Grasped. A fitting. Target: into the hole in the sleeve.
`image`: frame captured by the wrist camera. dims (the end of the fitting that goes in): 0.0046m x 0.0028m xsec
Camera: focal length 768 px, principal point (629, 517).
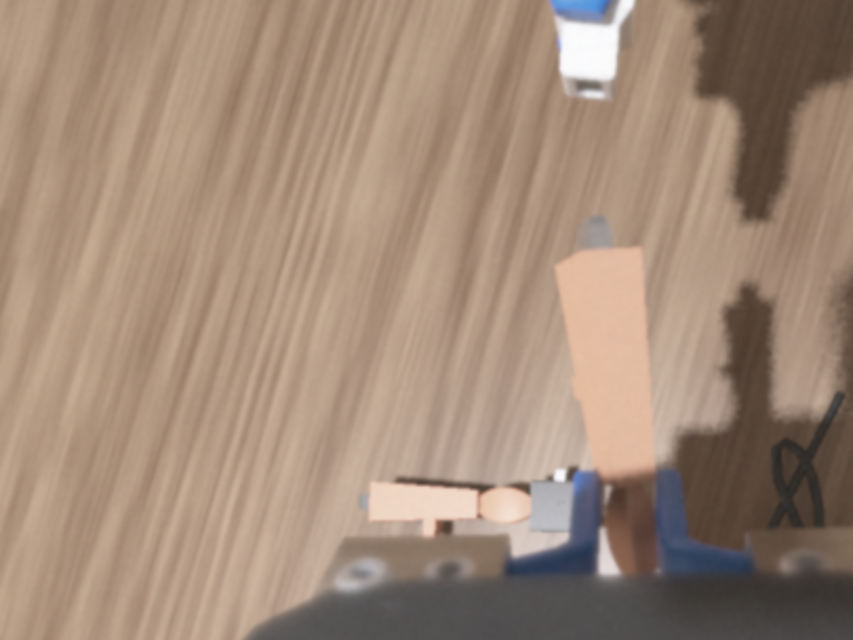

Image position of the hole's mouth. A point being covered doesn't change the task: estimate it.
(588, 88)
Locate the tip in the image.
(591, 219)
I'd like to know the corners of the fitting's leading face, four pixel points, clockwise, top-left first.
(580, 222), (589, 216), (603, 215), (594, 221)
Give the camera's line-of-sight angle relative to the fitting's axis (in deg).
79
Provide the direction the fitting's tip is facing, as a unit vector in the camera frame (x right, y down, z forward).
[-0.13, -0.98, -0.18]
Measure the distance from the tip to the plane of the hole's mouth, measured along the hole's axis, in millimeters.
14.3
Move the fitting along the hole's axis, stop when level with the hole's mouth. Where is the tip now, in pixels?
(601, 98)
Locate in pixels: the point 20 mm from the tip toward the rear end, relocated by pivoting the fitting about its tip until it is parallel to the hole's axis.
(579, 376)
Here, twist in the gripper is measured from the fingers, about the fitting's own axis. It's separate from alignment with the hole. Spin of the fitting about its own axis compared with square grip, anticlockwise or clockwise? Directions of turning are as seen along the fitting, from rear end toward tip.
Clockwise
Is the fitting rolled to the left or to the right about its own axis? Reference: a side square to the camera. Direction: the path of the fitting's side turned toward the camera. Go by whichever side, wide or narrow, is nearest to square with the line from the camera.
Right
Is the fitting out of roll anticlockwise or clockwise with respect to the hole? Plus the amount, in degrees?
Can't tell exactly from this view: somewhere between 32 deg clockwise and 4 deg clockwise. I'd look again from closer, or from another side.
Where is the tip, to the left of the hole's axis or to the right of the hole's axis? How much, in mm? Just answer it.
1.6 mm right
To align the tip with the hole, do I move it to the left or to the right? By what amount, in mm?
1.6 mm left
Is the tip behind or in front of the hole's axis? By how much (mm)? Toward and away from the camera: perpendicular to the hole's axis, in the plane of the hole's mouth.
3.1 mm behind
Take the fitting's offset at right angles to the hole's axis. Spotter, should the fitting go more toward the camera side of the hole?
Yes
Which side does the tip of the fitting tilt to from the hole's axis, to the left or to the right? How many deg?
12 deg left
